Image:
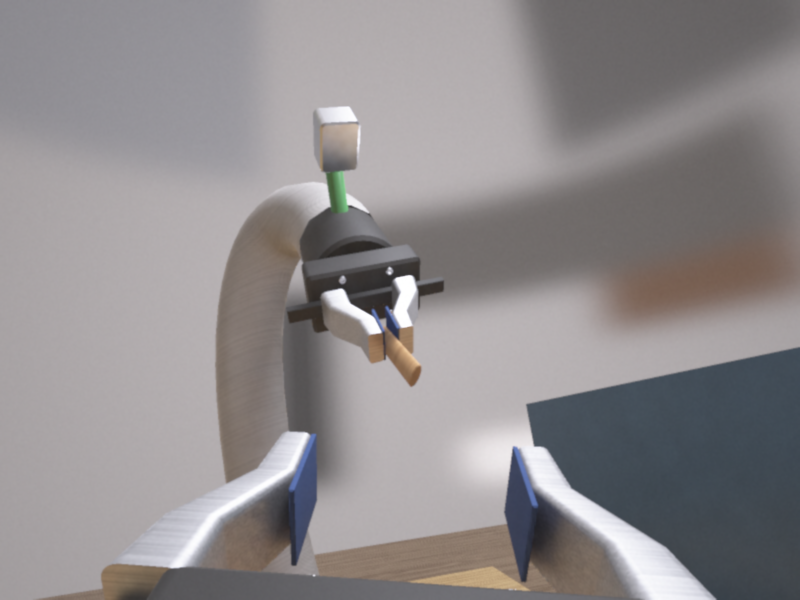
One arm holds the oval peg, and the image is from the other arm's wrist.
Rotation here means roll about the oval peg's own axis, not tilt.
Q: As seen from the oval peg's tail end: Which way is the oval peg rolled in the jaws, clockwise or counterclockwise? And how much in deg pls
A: 30° counterclockwise
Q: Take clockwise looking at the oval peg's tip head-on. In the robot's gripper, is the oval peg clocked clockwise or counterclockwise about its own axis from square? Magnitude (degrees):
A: 30° clockwise
